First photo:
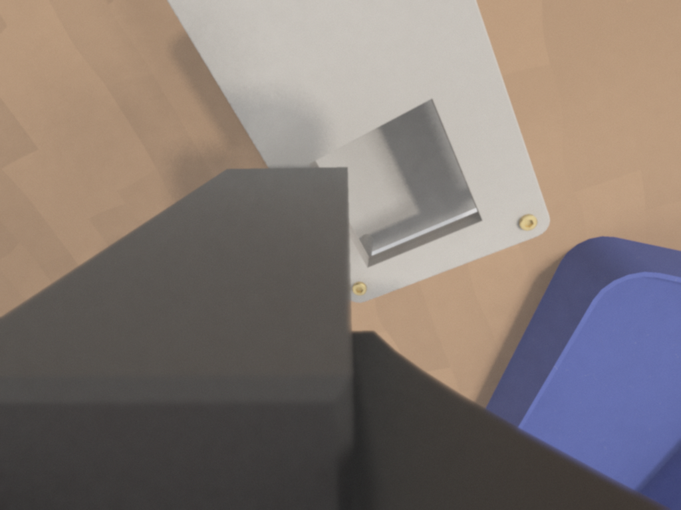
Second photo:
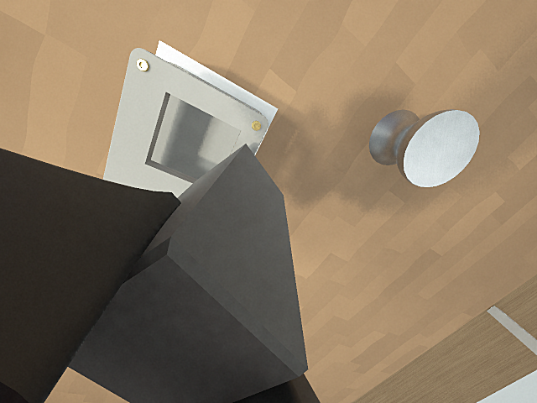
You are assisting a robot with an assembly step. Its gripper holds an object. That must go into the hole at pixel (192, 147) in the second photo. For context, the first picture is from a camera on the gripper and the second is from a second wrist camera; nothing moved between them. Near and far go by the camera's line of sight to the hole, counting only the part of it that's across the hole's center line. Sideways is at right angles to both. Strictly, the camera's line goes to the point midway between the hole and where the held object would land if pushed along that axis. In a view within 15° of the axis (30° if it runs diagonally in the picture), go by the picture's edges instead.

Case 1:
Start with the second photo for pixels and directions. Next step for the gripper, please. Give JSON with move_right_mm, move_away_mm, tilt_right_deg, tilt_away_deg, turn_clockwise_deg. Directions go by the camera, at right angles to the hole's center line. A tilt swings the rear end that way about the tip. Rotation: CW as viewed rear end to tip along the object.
{"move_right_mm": -27.8, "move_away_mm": -7.2, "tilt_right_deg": 7, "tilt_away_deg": 0, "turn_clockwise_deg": -27}
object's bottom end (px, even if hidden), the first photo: (291, 224)
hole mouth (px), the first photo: (396, 192)
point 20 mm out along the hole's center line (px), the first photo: (396, 219)
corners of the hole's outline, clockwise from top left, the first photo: (308, 163), (432, 98), (482, 220), (367, 267)
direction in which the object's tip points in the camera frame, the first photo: [0.01, -0.39, 0.92]
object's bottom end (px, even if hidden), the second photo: (240, 187)
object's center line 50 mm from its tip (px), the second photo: (216, 246)
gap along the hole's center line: 0.0068 m
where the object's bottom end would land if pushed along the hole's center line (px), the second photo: (240, 182)
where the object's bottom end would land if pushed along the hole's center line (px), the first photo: (297, 215)
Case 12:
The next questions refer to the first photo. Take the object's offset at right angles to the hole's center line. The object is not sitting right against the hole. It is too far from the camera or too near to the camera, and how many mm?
Too far from the camera, by 15.8 mm.
